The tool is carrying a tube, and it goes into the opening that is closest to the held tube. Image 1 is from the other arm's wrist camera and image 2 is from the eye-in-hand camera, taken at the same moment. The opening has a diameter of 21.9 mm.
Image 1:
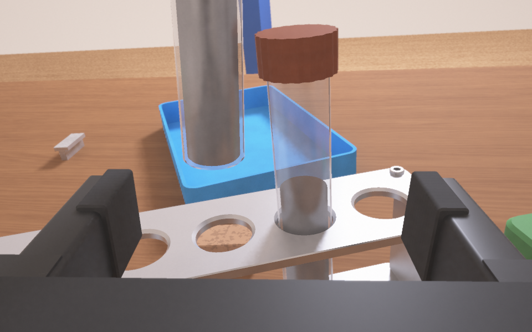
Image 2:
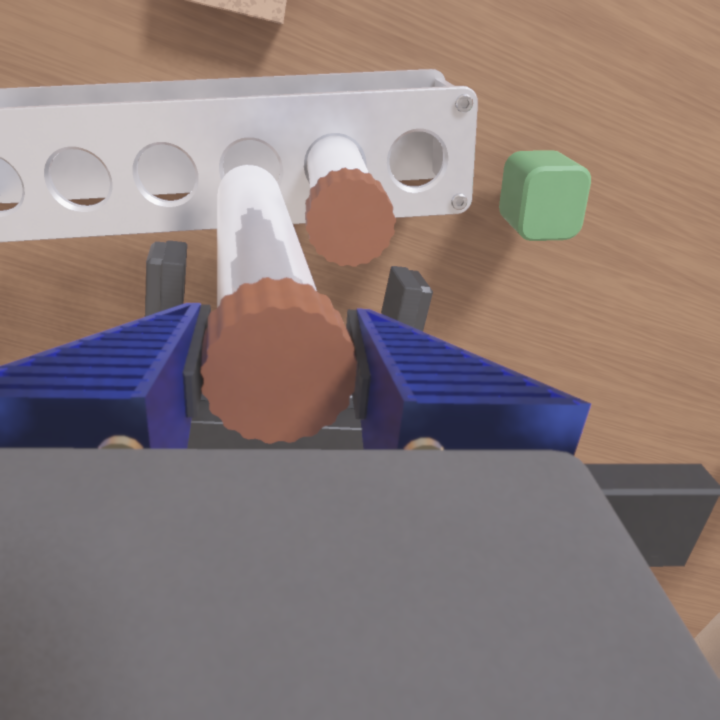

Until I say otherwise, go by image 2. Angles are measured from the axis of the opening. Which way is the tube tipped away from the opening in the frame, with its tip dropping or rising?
dropping
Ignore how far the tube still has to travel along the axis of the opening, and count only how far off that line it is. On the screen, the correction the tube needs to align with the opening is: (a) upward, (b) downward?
(a) upward
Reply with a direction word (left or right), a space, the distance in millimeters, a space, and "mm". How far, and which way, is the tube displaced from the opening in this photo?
right 0.7 mm
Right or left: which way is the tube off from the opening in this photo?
It's off to the right.
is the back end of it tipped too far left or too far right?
right
